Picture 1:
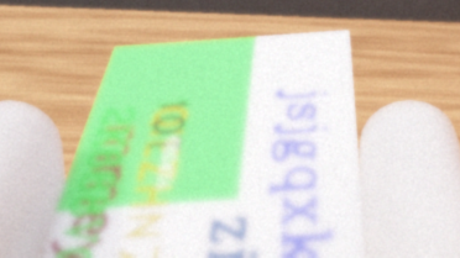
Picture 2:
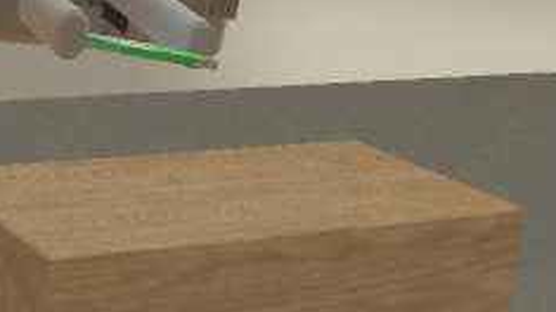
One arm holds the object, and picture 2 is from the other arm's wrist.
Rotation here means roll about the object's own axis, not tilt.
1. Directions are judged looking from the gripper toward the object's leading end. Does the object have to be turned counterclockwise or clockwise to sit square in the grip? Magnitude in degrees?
clockwise, 5 deg
